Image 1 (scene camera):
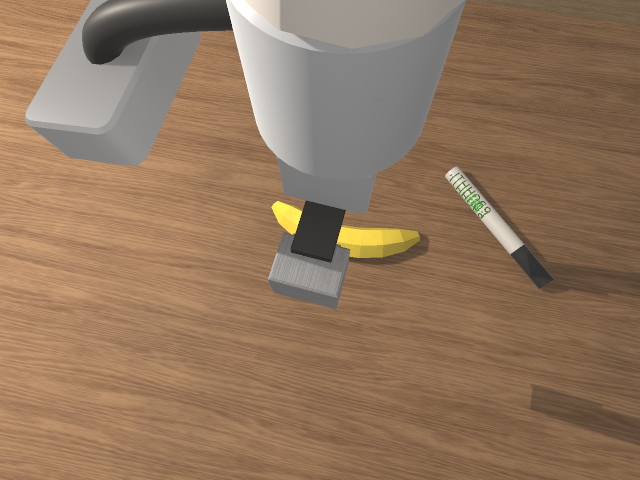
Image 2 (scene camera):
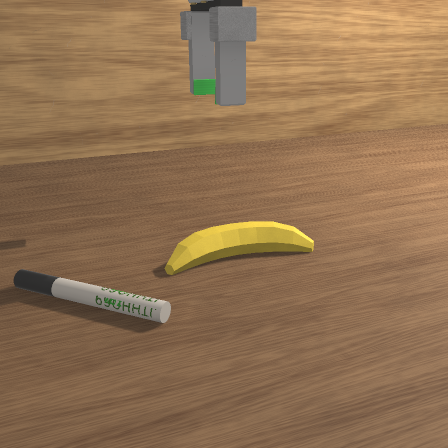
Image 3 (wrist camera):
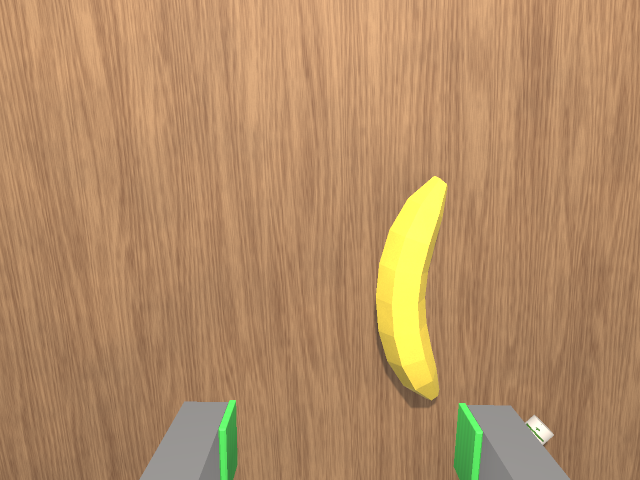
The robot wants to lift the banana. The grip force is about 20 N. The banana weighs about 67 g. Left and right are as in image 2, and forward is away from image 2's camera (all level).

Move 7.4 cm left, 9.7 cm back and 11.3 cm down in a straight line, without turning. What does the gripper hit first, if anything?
Nothing
